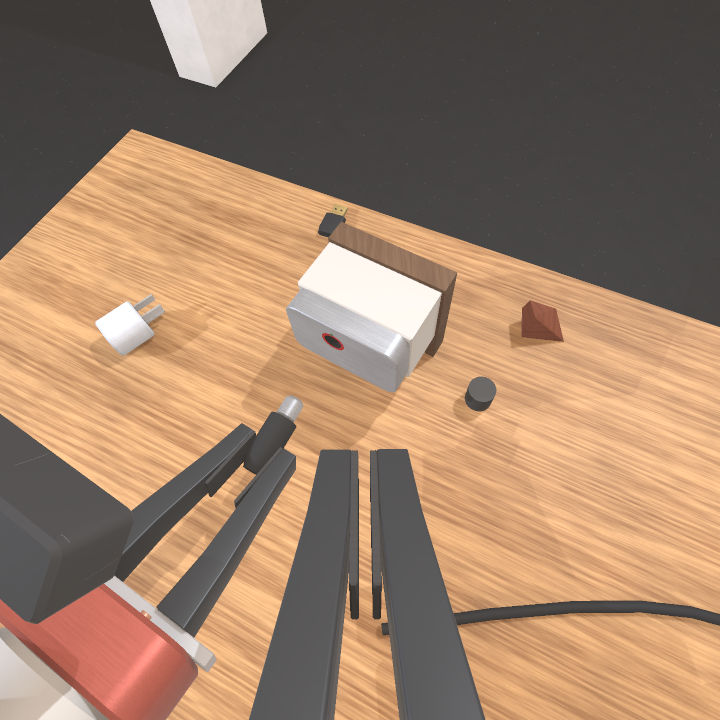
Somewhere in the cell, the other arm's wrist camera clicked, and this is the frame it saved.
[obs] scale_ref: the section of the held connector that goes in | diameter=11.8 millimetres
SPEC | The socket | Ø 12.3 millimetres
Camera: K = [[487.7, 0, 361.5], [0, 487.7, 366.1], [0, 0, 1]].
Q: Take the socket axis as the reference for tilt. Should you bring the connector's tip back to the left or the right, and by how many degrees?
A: The right, 4°
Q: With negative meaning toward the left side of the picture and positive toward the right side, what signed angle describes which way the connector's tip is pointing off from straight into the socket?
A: -4°
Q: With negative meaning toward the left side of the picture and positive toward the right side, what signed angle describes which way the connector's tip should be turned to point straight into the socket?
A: +4°
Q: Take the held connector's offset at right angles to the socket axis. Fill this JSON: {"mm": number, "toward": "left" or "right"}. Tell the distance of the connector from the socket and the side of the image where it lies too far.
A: {"mm": 2, "toward": "right"}
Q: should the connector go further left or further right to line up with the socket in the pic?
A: further left
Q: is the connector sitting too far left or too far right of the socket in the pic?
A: too far right
